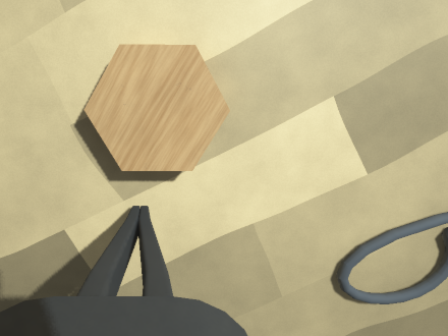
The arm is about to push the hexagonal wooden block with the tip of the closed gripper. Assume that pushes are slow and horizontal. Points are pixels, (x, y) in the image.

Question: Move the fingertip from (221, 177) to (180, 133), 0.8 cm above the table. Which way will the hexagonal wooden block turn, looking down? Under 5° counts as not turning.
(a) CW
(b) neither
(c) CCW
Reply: b
